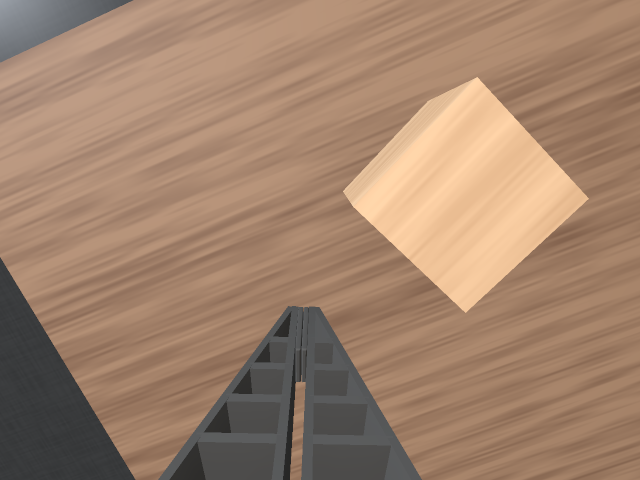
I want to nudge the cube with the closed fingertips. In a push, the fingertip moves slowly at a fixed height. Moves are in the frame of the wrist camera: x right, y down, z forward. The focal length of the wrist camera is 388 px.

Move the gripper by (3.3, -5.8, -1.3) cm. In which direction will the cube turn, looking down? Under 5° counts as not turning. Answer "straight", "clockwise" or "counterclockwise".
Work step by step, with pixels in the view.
The push goes from (303, 322) to (394, 168).
In the view, it goes mostly up.
The center of mass is at (444, 194). Projected to the push's height, it's at (434, 191).
The push's line passes left of the center of mass.
Pushing up, left of the center of mass, turns it clockwise.
Answer: clockwise

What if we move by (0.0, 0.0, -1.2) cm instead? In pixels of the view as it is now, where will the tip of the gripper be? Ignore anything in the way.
(302, 329)
